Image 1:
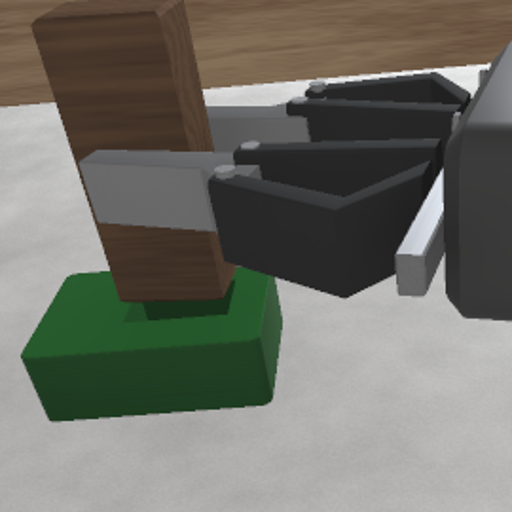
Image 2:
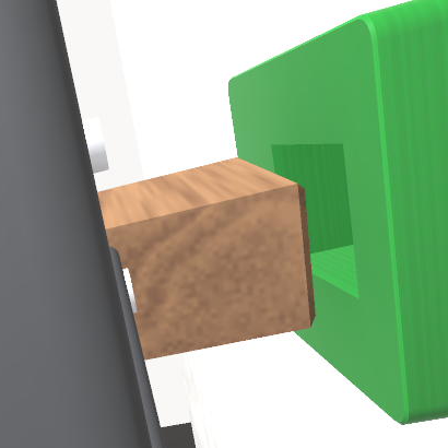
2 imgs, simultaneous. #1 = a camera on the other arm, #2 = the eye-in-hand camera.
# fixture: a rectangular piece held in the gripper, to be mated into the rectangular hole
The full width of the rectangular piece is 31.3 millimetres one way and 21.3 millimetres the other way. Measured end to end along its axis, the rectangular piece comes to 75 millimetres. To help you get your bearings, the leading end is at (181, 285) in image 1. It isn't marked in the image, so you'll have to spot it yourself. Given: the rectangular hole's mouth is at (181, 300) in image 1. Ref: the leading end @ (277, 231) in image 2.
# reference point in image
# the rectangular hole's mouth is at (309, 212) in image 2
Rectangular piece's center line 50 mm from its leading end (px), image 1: (136, 115)
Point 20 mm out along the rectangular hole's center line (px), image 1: (164, 240)
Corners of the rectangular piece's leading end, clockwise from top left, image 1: (145, 272), (234, 269), (220, 299), (126, 302)
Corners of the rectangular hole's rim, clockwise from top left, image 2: (271, 144), (342, 143), (359, 299), (286, 259)
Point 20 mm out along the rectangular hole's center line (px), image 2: (185, 240)
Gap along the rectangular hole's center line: 5.9 mm
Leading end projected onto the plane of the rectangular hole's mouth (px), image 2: (314, 222)
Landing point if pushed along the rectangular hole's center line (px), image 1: (186, 302)

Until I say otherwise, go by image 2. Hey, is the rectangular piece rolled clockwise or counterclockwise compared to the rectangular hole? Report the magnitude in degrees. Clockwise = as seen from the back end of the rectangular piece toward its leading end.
Clockwise, 6°

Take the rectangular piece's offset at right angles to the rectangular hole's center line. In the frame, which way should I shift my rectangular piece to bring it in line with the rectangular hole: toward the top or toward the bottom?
top

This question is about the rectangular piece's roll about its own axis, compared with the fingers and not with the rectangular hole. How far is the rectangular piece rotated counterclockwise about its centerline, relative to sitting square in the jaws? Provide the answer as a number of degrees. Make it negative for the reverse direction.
+11

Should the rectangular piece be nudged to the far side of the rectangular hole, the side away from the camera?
Yes

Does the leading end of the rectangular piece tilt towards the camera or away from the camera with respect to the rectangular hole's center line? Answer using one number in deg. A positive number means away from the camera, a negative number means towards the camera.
0

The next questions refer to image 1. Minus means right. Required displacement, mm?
1.4 mm

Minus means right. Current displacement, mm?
-1.4 mm

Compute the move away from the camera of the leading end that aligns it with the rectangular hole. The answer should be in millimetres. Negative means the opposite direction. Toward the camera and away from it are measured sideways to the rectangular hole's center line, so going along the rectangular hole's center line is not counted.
+2.0
